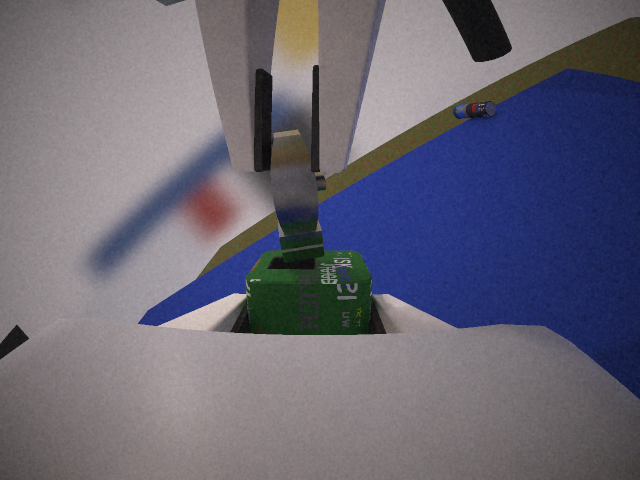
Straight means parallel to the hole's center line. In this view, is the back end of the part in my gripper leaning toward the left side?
Yes
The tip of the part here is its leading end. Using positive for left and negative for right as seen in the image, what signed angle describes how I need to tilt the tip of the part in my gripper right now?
7°
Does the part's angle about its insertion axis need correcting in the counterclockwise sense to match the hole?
No.
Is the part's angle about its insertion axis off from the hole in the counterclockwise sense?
Yes.
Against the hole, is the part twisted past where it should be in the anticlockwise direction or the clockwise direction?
anticlockwise
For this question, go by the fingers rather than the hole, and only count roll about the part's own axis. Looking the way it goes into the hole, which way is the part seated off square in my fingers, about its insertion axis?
Counterclockwise
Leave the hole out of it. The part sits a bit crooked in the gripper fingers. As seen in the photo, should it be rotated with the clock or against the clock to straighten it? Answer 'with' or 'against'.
with
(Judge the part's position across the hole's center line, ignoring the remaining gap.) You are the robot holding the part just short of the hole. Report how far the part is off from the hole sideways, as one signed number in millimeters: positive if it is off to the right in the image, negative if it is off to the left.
+2.9 mm
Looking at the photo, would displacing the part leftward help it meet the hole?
Yes
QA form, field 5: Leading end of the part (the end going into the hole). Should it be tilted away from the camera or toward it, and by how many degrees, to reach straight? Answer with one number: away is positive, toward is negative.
-18°
